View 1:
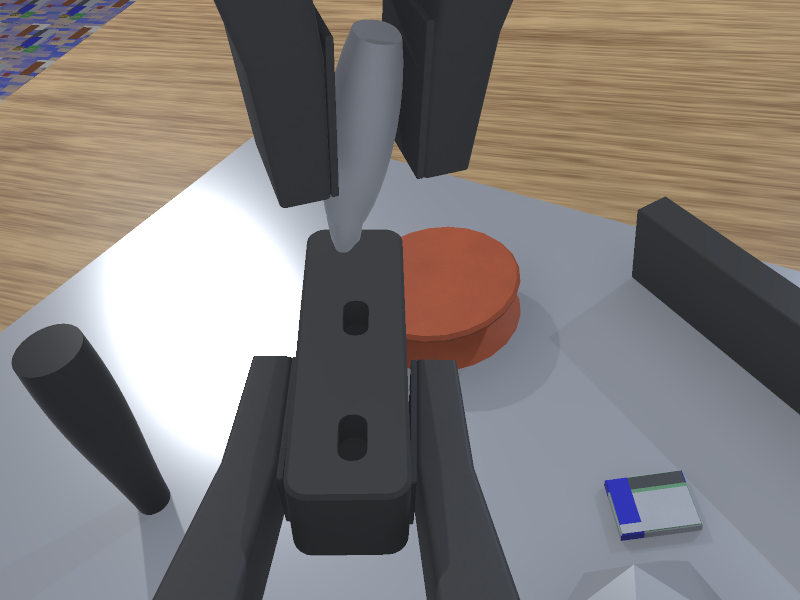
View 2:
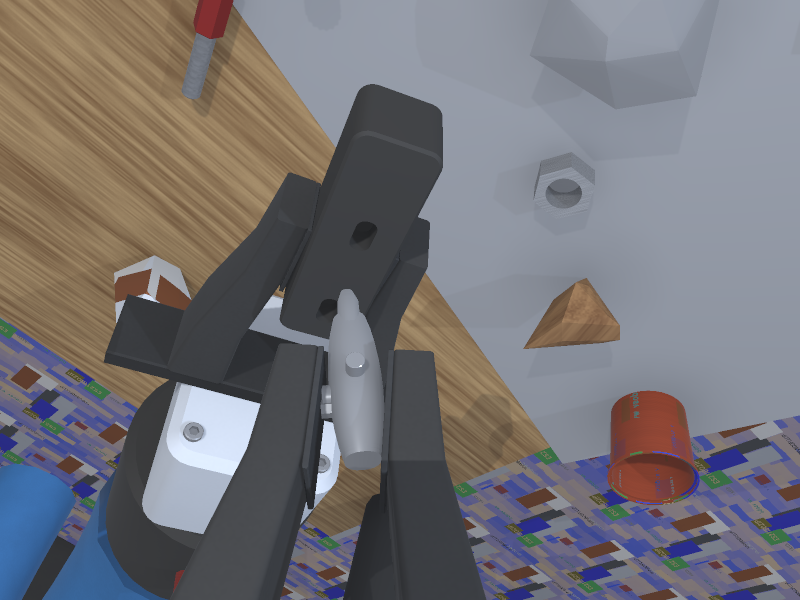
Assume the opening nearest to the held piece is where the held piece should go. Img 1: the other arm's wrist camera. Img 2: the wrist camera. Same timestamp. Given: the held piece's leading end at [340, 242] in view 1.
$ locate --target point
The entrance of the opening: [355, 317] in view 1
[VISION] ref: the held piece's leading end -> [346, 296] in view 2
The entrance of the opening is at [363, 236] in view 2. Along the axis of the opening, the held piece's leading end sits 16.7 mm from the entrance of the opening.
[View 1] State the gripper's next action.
Tilt the held piece's tail end 10 degrees left, pivoting on its tip. Roll it 19 degrees clockwise, as seen from its tail end. Shift the held piece 2 mm right and 1 mm to the far side. Then guide it straight in.

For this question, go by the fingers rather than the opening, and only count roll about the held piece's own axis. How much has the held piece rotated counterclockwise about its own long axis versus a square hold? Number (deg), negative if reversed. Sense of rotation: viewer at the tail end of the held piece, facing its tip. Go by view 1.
0

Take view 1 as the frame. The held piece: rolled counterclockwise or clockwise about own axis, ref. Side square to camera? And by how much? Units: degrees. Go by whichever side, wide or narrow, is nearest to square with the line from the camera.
Counterclockwise, 24 degrees
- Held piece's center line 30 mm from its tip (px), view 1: [372, 58]
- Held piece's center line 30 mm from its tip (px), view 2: [361, 441]
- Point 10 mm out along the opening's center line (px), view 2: [359, 271]
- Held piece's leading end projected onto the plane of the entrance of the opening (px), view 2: [353, 235]
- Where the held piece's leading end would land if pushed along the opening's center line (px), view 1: [344, 320]
